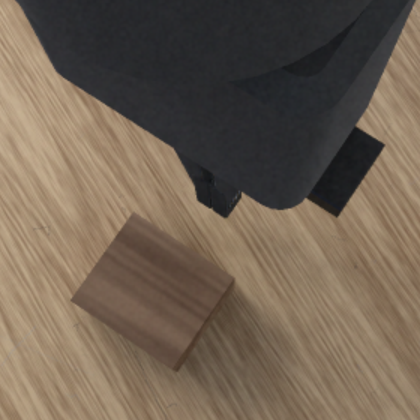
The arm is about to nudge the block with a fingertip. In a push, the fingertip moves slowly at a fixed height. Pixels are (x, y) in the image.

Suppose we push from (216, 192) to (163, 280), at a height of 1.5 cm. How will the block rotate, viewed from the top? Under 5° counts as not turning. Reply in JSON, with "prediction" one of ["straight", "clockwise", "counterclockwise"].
{"prediction": "straight"}
